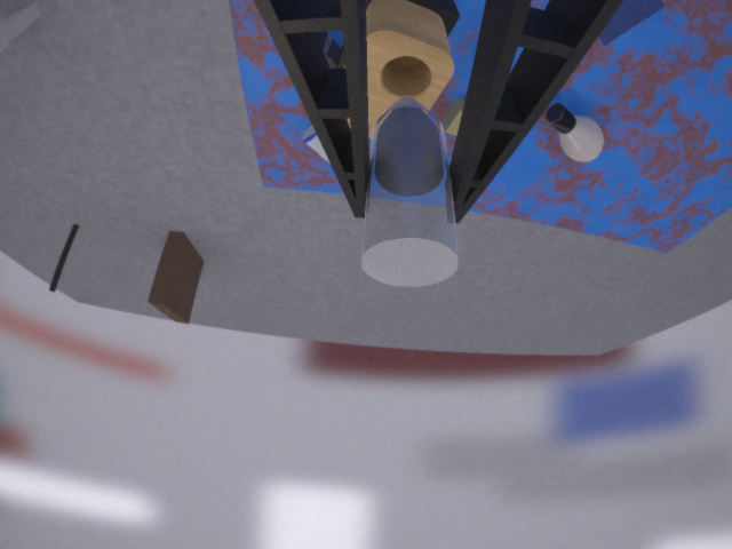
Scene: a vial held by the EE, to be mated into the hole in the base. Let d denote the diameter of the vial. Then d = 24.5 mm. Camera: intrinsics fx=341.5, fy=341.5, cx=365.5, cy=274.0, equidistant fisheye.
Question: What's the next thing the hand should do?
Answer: Tilt the vial's tail end 3° farther from the camera, pivoting on its tip. Move the vial 17.6 mm farther from the camera. Then slide it straight in.
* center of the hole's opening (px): (406, 78)
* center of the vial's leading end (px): (407, 101)
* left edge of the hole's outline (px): (381, 78)
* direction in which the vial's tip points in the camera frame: [0.07, -0.89, 0.46]
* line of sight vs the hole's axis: 33°
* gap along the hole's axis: 44.2 mm
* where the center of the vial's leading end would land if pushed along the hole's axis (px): (405, 48)
